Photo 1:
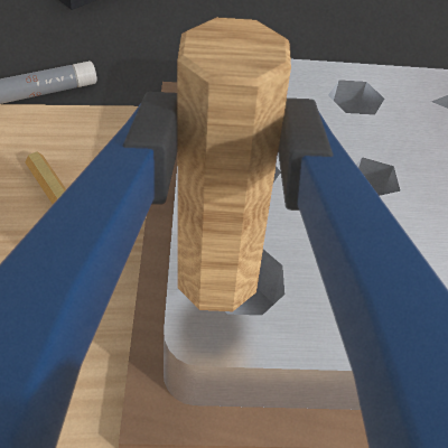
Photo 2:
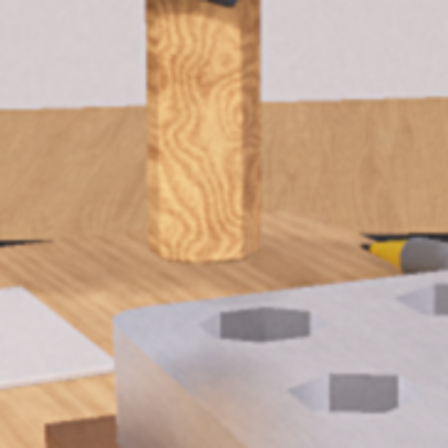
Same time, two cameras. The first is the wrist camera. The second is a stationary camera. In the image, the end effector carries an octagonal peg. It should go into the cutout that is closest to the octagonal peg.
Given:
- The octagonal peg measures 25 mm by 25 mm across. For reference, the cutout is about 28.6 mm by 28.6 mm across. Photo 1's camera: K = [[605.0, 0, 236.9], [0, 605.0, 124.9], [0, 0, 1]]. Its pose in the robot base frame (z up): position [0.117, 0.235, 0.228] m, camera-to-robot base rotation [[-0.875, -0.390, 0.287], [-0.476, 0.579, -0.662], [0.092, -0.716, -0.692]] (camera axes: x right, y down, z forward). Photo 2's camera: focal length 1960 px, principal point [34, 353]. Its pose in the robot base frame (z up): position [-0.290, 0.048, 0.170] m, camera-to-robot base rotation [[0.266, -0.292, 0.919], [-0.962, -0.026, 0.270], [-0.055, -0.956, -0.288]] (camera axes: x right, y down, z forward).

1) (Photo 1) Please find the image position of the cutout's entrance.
[244, 278]

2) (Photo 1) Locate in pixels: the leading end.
[217, 278]

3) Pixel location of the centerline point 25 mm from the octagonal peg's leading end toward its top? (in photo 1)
[221, 230]

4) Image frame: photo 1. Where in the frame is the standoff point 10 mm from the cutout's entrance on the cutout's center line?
[247, 262]

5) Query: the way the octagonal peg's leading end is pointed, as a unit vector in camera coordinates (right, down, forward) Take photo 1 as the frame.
[-0.07, 0.74, 0.67]

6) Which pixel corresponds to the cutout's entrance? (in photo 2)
[262, 324]

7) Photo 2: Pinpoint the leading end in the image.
[204, 254]

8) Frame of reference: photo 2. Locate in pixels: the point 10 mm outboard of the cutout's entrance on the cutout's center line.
[262, 283]

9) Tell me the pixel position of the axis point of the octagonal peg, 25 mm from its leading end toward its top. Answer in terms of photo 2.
[204, 150]

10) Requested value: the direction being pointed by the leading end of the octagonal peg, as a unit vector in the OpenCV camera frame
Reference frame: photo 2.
[0.03, 0.97, 0.26]

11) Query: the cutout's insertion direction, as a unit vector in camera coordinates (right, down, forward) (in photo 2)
[0.06, 0.96, 0.29]

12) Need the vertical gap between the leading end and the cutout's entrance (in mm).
16.1

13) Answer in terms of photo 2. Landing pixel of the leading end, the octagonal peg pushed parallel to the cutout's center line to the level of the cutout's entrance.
[206, 318]

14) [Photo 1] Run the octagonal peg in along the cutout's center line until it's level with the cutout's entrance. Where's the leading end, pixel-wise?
[214, 303]

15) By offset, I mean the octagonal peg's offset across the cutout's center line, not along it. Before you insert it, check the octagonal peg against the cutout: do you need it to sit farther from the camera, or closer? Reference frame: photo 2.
Closer

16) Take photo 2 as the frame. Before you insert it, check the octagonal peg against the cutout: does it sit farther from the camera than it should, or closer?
Farther

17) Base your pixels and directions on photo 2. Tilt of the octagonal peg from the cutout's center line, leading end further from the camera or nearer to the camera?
Nearer

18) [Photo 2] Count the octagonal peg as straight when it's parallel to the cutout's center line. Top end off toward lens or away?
away

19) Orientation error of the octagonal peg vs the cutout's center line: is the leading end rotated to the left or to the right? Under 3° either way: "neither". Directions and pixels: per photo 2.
neither

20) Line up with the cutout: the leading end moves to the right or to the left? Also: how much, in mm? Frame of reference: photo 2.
13.4 mm right
